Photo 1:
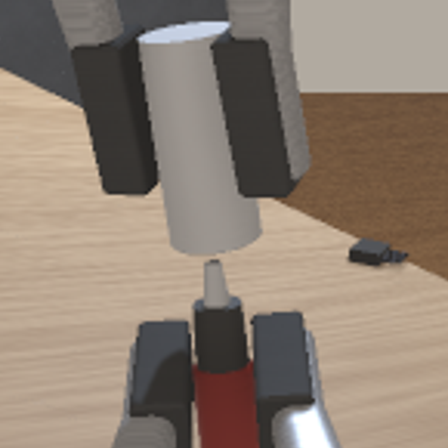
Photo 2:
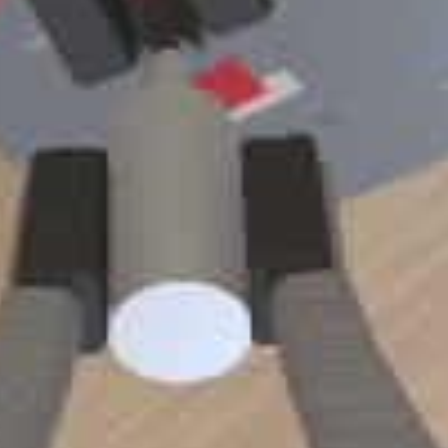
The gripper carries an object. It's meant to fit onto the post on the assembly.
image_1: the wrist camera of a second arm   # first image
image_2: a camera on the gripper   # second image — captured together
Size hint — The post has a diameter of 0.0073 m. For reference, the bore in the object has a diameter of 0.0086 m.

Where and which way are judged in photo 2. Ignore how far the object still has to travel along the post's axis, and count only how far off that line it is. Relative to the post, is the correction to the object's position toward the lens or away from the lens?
Toward the lens
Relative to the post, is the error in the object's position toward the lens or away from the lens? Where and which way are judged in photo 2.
Away from the lens
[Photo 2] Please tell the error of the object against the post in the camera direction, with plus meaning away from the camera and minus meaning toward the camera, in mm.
+1.8 mm
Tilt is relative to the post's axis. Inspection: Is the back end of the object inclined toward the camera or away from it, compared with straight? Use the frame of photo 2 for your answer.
The back end is inclined 5° toward the camera.
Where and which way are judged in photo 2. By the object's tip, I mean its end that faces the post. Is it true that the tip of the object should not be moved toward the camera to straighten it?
No
